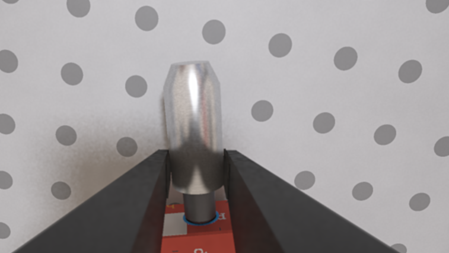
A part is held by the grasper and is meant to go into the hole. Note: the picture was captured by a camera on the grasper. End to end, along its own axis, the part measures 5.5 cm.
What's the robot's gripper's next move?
Shift the part 4.1 mm away from the camera. Then slide it straight in.
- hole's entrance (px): (200, 216)
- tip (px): (200, 217)
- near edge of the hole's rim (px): (201, 224)
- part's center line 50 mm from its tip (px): (191, 79)
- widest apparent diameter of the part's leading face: 22 px
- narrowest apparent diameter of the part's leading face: 11 px
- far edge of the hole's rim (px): (200, 209)
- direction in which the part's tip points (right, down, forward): [0.08, 0.94, 0.33]
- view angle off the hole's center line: 61 degrees
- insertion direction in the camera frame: [0.11, 0.94, 0.32]
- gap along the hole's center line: 1.7 mm
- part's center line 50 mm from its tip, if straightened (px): (187, 80)
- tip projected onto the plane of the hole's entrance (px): (200, 221)
